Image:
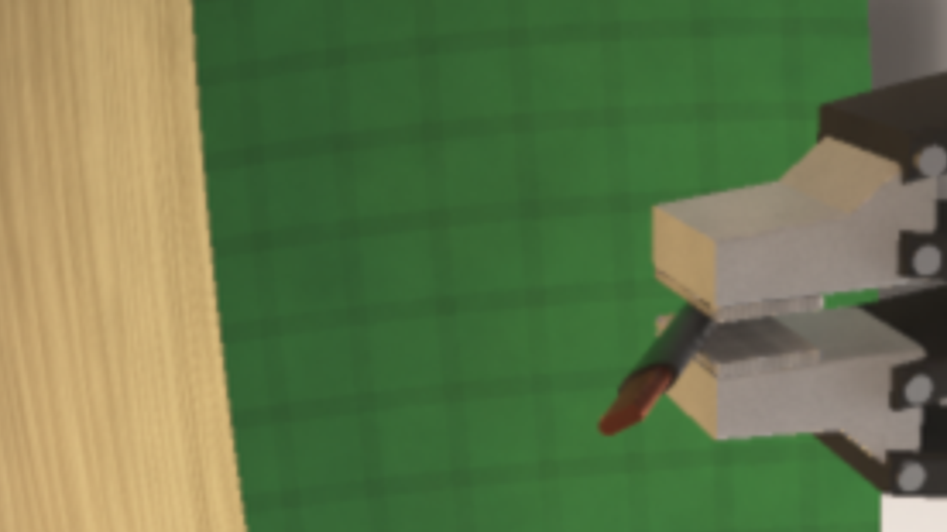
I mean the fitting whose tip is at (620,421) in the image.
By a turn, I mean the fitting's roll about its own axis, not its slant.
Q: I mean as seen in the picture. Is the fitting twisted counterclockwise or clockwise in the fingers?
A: Counterclockwise
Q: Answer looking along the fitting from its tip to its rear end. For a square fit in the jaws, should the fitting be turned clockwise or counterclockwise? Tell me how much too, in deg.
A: Clockwise, 30 degrees
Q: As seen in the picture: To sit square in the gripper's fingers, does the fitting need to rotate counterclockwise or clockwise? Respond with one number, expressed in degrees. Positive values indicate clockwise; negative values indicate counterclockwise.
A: 30
